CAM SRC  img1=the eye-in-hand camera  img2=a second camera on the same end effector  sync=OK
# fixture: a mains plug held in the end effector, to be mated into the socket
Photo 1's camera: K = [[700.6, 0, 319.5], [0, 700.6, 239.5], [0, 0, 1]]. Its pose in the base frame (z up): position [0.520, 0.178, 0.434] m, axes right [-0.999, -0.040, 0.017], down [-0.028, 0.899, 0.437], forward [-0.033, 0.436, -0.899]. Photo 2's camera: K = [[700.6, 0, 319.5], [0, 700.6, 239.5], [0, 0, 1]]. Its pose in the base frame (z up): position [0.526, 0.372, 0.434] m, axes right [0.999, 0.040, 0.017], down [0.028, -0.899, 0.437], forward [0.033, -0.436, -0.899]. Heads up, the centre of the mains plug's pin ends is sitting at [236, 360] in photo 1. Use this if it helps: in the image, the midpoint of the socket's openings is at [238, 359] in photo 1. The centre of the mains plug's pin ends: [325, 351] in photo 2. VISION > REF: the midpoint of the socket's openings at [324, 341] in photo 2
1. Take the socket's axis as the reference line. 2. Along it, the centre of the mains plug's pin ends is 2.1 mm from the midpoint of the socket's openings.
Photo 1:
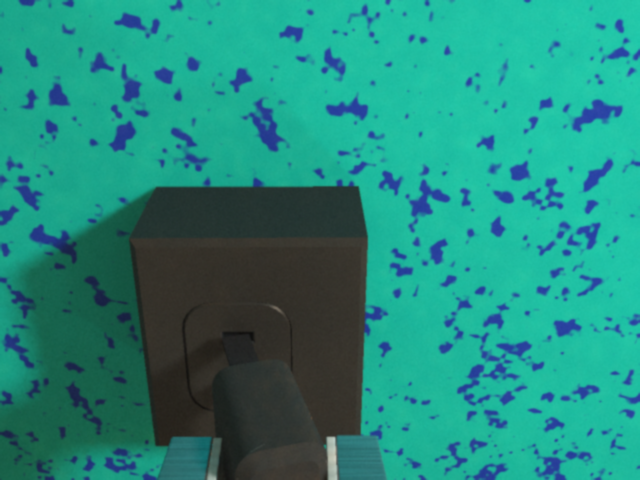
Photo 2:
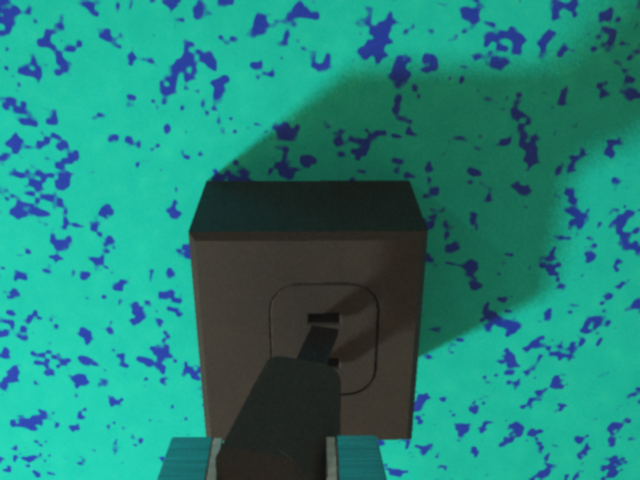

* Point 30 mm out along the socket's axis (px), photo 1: [225, 447]
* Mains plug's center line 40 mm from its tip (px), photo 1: [274, 476]
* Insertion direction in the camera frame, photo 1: [-0.02, -0.44, 0.90]
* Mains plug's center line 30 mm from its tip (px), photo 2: [288, 439]
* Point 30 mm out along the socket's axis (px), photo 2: [327, 427]
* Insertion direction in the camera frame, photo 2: [-0.02, -0.44, 0.90]
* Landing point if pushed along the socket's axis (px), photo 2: [325, 345]
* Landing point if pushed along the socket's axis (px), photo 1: [237, 355]

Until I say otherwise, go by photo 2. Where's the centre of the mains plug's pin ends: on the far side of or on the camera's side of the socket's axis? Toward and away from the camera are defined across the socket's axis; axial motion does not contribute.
Far side

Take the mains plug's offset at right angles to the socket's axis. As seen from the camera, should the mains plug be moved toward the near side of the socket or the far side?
near

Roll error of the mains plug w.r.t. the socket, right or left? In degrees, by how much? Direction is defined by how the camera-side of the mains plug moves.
0.0°

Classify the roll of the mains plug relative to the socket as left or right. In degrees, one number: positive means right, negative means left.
0.0

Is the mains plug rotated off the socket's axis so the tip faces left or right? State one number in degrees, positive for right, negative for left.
15.5

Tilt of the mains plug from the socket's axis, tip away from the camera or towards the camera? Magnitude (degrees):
Towards, 1.3°

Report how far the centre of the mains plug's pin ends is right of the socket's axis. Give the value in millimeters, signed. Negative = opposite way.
0

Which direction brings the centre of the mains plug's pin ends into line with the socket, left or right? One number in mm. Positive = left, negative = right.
0

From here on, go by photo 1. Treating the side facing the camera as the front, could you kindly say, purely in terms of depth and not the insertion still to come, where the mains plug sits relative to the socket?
In front of it

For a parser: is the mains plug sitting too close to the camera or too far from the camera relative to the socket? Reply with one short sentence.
It is too close to the camera.
